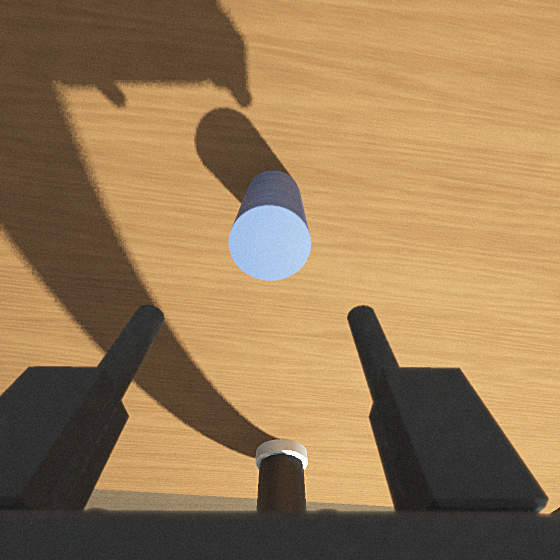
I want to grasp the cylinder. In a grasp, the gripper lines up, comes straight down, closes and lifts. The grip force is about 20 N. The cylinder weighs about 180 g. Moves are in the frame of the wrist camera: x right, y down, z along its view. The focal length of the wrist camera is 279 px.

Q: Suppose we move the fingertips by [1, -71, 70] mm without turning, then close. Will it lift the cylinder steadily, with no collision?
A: No.

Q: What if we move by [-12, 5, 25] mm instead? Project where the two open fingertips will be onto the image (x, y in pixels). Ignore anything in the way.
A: [162, 316] and [310, 316]

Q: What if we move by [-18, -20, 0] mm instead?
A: [121, 263] and [302, 264]
